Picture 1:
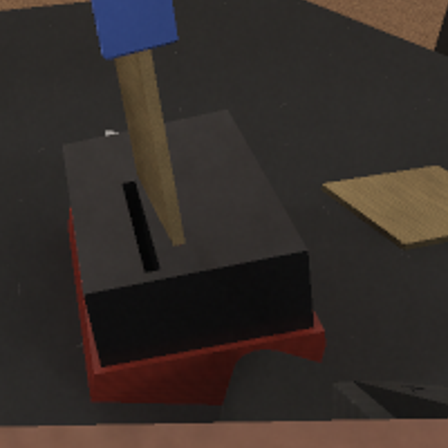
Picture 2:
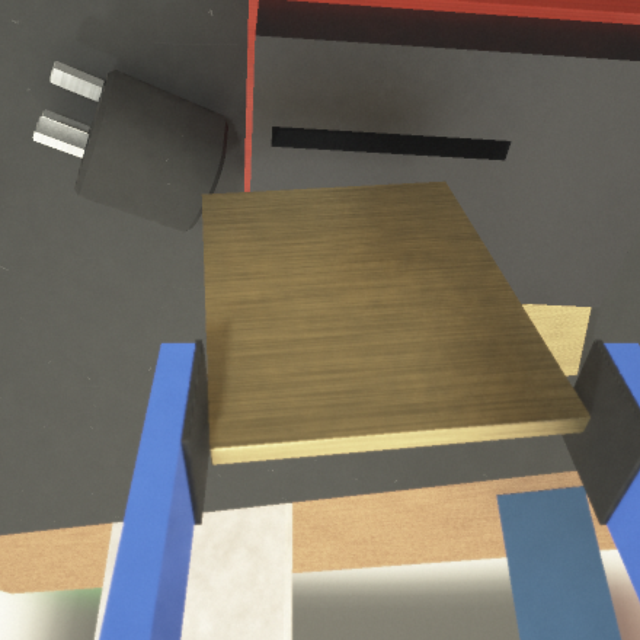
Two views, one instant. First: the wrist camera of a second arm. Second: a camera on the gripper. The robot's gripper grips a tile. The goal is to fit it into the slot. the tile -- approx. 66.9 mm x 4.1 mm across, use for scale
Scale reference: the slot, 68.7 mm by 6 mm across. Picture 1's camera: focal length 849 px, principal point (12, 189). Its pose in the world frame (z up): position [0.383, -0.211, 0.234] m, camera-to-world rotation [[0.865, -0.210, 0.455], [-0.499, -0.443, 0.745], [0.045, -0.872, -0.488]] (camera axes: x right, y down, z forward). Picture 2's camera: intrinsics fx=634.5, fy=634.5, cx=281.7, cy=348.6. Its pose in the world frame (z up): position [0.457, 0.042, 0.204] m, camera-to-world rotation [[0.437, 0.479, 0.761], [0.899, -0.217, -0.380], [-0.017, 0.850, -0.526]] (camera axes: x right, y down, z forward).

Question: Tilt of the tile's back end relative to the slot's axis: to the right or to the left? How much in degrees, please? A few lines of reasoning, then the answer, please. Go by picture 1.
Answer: Leading end at (158, 205)
50 mm back along its center line: (135, 79)
If it were straight, that would be at (137, 84)
The difference has a component of 1.3 px to the left
At about 2.9 px/mm, that's 1.3 / 2.9 = 0.4 mm
Its back end leans asin(0.4 / 50) = 0° that way
So: 0°
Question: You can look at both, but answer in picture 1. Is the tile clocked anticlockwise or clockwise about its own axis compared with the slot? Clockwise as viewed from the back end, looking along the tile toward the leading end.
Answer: Anticlockwise
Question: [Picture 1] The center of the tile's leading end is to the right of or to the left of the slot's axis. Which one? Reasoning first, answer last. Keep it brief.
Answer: Leading end at (158, 205), slot at (139, 222)
Gap along the axis ≈ 17.9 mm
Pushed straight in, it lands at (165, 245)
Its miss has a component of 21.9 px to the right
Scale that way ≈ 2.56 px/mm
Offset = 21.9 / 2.56 = 8.6 mm
So: Right
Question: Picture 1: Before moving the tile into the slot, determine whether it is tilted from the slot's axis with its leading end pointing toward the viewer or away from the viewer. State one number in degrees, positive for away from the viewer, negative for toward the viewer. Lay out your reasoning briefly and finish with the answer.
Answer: If it were straight, the tile would be seen about 58° from end-on
It's seen about 64° from end-on
Its back end leans 64 - 58 = 6° away from the viewer, so its leading end points toward the viewer
So: -6
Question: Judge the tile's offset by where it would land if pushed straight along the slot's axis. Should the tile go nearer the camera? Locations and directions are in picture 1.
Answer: No
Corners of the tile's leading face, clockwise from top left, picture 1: (137, 174), (147, 172), (185, 243), (173, 246)
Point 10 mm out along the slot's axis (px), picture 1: (135, 202)
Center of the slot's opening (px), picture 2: (390, 143)
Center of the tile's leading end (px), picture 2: (325, 194)
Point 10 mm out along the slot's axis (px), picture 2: (395, 159)
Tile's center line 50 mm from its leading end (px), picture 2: (361, 308)
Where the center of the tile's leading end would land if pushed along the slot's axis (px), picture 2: (322, 164)
